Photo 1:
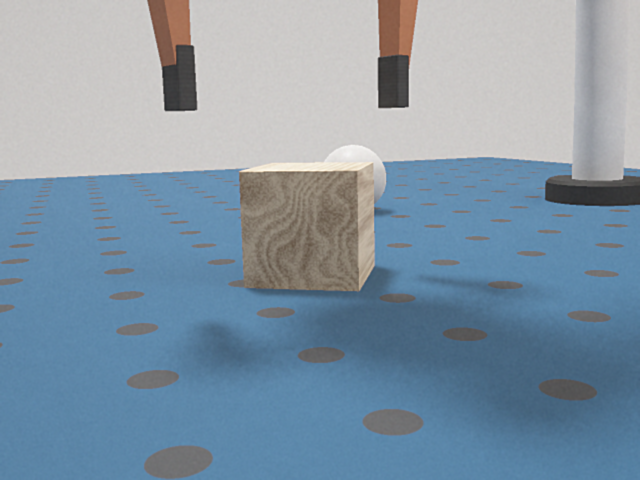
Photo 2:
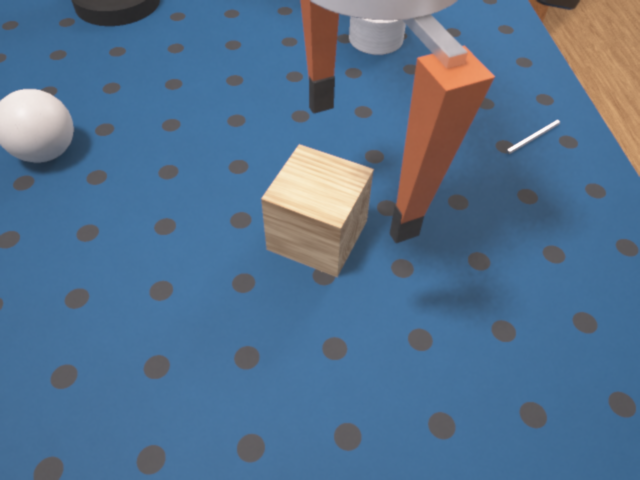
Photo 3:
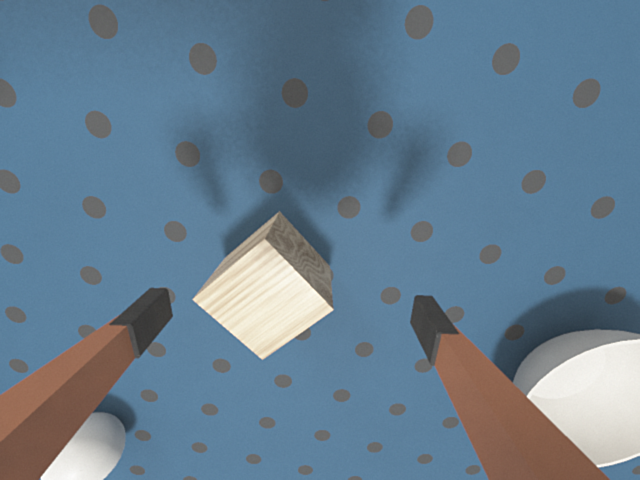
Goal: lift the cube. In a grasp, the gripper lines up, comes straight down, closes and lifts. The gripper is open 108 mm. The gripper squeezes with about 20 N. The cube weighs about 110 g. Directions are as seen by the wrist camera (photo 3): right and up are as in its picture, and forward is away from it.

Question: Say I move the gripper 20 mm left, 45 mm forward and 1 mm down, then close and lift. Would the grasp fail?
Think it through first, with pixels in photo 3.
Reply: Open fingertips: (178, 287) and (354, 292)
Their height above the table: 43 mm
Way in: clear.
The fingers overlap it by 14 mm from their tips.
Width at the pads: 79 mm
Once gripped, the pads press on it head-on.
Weight: about 110 g
Center of mass: (271, 280), 1 mm horizontally from the middle of where it's gripped
The pads can hold that.
Answer: No
